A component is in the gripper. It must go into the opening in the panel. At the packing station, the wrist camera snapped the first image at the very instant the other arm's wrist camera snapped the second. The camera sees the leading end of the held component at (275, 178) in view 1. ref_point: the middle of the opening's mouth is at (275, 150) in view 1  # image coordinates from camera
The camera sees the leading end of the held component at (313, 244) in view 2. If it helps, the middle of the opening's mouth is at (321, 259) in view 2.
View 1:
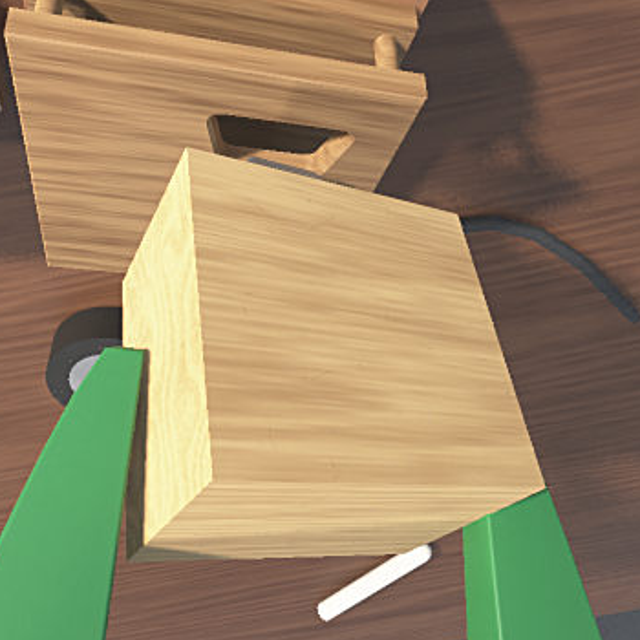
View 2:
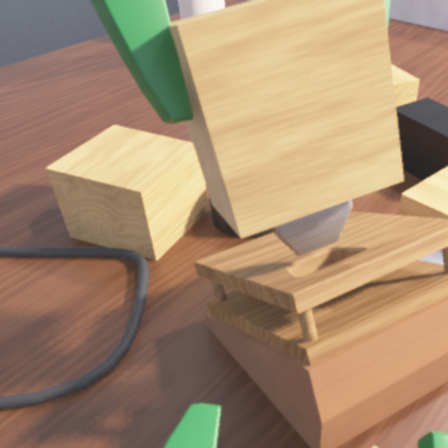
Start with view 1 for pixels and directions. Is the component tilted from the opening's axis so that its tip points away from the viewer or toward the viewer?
Away
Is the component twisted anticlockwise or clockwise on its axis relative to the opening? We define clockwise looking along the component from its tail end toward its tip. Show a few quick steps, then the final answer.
Across its tip, its midline runs from (242, 169) to (308, 185)
Matched to the opening, that would run from (239, 176) to (311, 179)
So it's rolled about 14° clockwise
Answer: Clockwise
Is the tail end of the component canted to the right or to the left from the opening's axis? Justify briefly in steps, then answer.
Tip at (275, 178)
50 mm back along its center line: (308, 378)
If it were straight, that would be at (278, 392)
The difference has a component of 29.6 px to the right
At about 5.3 px/mm, that's 29.6 / 5.3 = 5.6 mm
Its tail end leans asin(5.6 / 50) = 6° that way, so its tip points to the left
Answer: Right
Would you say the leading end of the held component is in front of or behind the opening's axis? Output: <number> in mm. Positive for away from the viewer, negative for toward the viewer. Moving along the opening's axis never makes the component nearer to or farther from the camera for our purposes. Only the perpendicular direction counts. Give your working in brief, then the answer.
View 1: tip at (275, 178), opening at (275, 150)
View 2: tip at (313, 244), opening at (321, 259)
Let g be the gap along the axis, d the offset away from view 1's camera, and s the offset to the right in view 1
s ≈ 0.0 mm
In view 1 it looks 6.0 mm out along the axis: 0.78 g + 0.62 d = 6.0
In view 2 it looks -1.8 mm across the axis (right is positive): -0.69 d - 0.72 s = -1.8
Solving: g = 5.6 mm, d = 2.6 mm
Answer: 2.6
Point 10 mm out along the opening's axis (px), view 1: (276, 187)
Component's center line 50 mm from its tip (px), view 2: (282, 101)
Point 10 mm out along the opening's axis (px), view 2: (316, 233)
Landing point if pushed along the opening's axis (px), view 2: (316, 259)
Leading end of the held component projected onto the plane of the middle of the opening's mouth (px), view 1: (275, 157)
